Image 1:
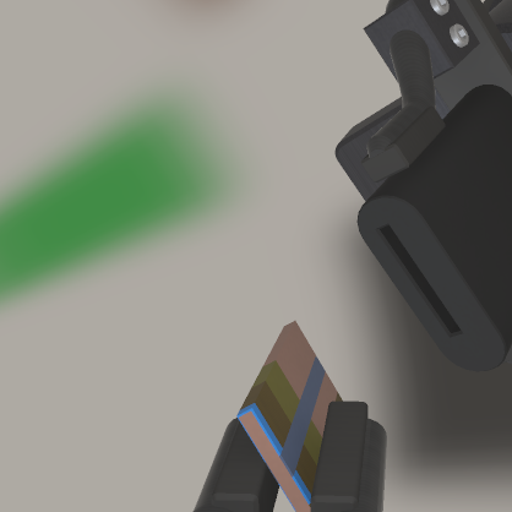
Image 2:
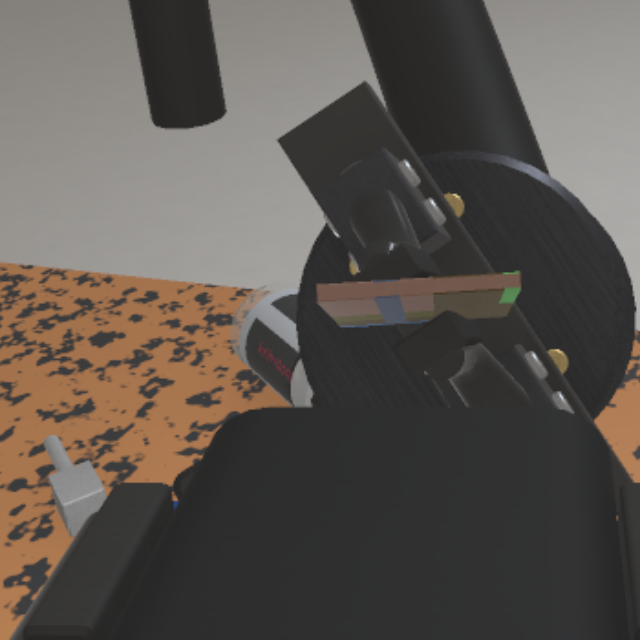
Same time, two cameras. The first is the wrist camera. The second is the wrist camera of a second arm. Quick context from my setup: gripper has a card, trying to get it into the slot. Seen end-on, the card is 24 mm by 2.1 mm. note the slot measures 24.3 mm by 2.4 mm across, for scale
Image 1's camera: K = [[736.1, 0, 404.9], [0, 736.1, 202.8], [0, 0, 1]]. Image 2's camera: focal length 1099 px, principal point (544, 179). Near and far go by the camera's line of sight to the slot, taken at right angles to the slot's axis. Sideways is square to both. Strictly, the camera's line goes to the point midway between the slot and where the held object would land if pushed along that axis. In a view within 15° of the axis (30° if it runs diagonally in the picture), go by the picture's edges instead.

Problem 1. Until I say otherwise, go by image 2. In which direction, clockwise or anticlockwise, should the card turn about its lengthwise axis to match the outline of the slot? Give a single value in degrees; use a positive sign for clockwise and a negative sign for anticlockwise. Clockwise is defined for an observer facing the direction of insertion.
-3
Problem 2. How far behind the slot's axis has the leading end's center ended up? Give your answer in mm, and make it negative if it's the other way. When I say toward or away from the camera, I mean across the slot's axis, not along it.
-6.4
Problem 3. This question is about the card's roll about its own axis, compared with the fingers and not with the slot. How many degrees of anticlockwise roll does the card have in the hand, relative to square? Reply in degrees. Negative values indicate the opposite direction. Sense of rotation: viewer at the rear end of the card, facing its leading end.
30
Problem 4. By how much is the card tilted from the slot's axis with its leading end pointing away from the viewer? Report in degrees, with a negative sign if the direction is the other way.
-32
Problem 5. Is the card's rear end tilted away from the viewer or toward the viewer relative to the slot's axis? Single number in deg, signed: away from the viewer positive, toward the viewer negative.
32
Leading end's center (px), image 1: (327, 386)
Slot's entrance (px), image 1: (419, 282)
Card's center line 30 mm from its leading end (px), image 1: (298, 488)
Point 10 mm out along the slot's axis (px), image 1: (396, 315)
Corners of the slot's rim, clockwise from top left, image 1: (378, 230), (388, 226), (460, 332), (450, 335)
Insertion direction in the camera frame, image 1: [0.41, -0.48, 0.77]
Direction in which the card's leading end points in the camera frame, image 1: [0.01, -0.16, 0.99]
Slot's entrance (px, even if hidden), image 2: (389, 456)
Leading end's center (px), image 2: (419, 286)
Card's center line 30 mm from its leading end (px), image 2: (423, 313)
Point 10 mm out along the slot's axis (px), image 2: (402, 404)
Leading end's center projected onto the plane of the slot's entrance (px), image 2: (390, 398)
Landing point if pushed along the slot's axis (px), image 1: (395, 292)
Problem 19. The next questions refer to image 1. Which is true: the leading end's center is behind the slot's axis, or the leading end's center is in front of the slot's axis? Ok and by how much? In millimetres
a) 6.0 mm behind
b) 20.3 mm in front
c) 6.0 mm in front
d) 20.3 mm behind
a
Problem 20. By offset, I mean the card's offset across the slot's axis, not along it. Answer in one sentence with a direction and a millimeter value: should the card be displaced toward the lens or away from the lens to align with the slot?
It should be displaced 6.0 mm toward the lens.
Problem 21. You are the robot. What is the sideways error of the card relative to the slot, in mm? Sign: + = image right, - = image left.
-2.6 mm
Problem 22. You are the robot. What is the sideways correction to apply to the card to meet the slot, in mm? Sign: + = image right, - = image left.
+2.6 mm
